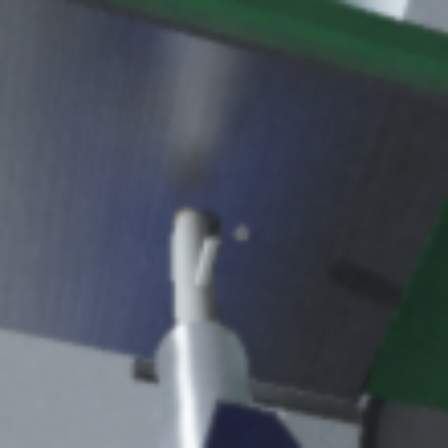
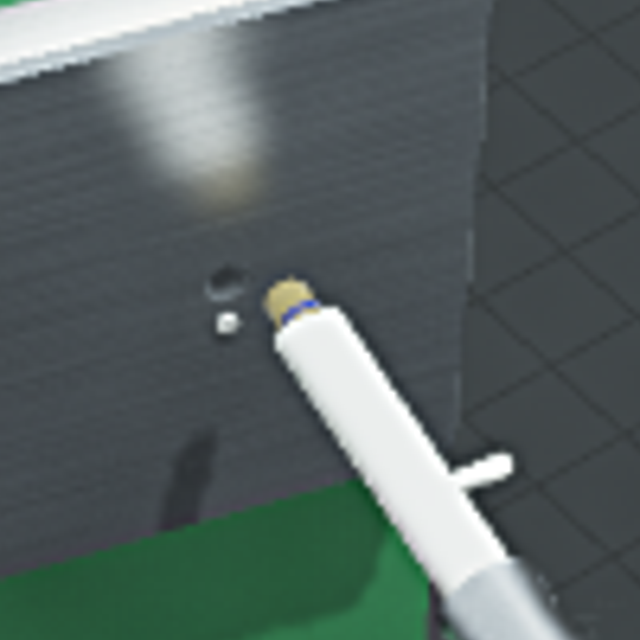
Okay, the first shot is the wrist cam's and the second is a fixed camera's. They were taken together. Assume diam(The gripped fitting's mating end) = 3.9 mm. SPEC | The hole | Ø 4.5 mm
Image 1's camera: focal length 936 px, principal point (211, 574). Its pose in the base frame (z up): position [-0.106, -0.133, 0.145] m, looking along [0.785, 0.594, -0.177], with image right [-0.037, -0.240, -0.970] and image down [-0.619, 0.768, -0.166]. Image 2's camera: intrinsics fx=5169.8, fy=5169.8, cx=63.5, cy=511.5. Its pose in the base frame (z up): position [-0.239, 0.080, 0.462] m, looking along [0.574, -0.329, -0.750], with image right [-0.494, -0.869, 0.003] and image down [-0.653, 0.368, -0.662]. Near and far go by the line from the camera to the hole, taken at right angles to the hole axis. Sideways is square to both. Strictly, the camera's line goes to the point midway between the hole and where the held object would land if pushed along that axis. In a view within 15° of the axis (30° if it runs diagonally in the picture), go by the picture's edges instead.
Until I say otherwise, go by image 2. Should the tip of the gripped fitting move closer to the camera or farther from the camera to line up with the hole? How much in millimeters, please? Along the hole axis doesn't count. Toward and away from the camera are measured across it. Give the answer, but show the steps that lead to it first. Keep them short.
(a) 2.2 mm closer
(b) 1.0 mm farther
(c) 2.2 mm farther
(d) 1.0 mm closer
Image 2: tip at (284, 295), hole at (228, 283)
Image 1: tip at (188, 222), hole at (207, 225)
Let g be the gap along the axis, d the offset away from image 2's camera, and s the offset to the right in image 2
s ≈ 3.8 mm
In image 2 it looks 3.4 mm out along the axis: 0.77 g + 0.64 d = 3.4
In image 1 it looks -2.7 mm across the axis (right is positive): 0.99 d - 0.14 s = -2.7
Solving: g = 6.2 mm, d = -2.2 mm
=> c
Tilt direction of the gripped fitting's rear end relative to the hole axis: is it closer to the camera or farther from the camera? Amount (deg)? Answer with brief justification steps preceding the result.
If it were straight, the gripped fitting would be seen about 51° from end-on
It's seen about 55° from end-on
Its rear end leans 55 - 51 = 4° farther from the camera, so its tip points closer to the camera
=> Farther, 4°
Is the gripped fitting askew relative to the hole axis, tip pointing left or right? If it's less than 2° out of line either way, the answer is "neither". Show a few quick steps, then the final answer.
Tip at (284, 295)
30 mm back along its center line: (446, 534)
If it were straight, that would be at (419, 535)
The difference has a component of 23.9 px right
At about 11.84 px/mm, that's 23.9 / 11.84 = 2.0 mm
Its rear end leans asin(2.0 / 30) = 4° that way, so its tip points left
=> Left
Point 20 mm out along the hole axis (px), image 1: (207, 298)
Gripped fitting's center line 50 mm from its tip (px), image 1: (206, 426)
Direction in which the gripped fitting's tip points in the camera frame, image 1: [-0.05, -0.68, 0.74]
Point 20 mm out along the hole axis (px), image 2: (314, 438)
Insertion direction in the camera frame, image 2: [-0.35, -0.70, 0.62]
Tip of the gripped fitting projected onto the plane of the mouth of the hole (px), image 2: (258, 248)
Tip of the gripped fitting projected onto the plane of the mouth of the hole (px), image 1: (189, 201)
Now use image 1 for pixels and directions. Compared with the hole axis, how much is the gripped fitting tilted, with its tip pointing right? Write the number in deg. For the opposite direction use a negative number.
-3
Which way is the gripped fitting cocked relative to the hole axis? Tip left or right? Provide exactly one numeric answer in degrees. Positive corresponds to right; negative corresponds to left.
-3
